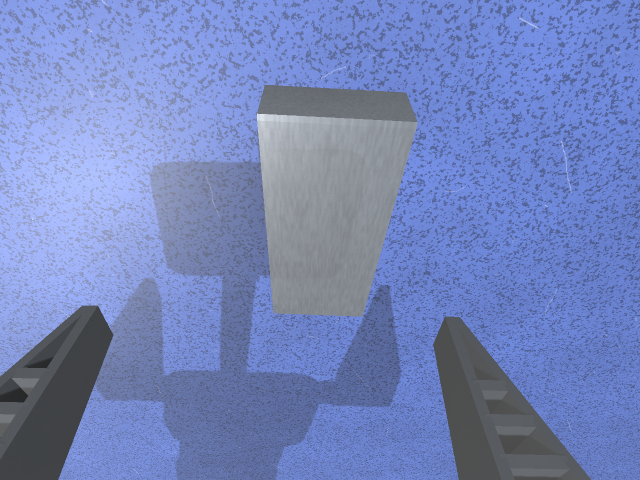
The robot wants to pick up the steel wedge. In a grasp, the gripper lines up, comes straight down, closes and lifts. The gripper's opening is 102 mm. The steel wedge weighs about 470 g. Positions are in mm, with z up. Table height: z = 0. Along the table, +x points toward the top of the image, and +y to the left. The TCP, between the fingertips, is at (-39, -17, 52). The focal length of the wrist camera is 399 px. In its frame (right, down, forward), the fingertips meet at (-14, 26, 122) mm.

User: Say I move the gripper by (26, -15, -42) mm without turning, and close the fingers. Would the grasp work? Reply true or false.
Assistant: true

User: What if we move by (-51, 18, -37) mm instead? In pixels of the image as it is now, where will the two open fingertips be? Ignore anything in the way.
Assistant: (139, 321) and (360, 328)

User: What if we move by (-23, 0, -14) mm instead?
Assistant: (143, 326) and (418, 334)

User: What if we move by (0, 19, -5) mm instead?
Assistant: (50, 307) and (374, 317)

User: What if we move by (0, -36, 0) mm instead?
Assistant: (224, 321) and (555, 331)

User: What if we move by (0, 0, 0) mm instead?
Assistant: (106, 320) and (438, 330)

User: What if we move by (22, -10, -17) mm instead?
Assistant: (135, 228) and (474, 240)
